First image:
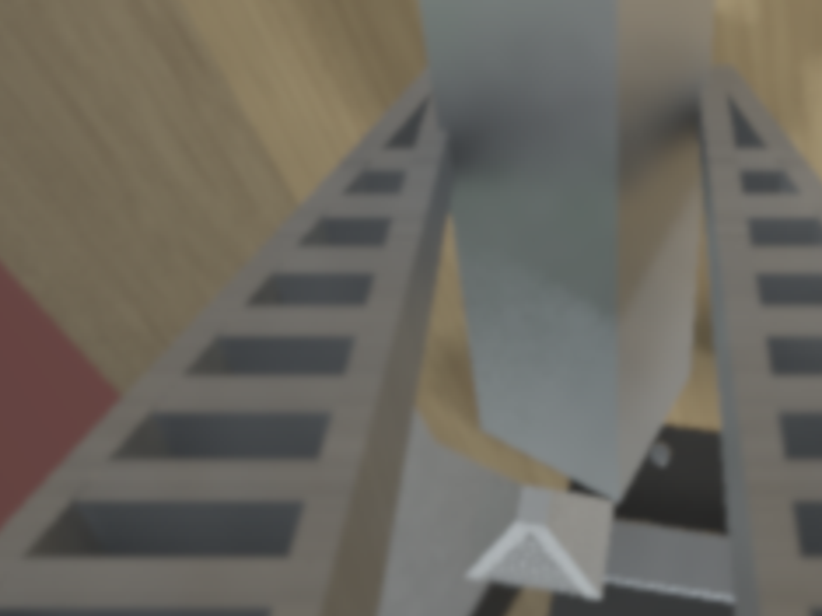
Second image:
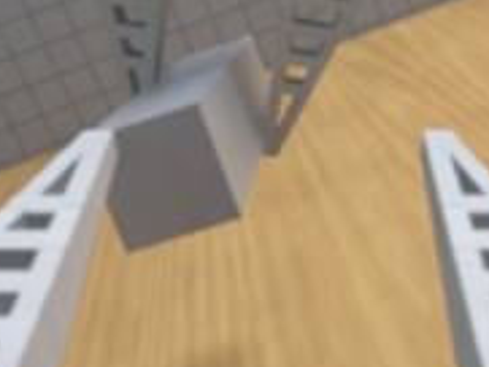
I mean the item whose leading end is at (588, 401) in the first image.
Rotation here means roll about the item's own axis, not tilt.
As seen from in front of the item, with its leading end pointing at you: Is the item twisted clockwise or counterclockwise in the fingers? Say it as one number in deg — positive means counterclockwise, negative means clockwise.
+28
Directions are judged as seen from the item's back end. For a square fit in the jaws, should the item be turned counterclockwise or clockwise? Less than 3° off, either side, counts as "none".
Counterclockwise
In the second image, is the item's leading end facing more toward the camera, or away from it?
Toward
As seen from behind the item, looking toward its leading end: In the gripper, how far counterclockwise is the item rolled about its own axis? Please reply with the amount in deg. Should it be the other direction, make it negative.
-28
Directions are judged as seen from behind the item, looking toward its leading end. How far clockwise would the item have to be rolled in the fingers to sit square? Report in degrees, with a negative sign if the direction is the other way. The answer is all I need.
-28
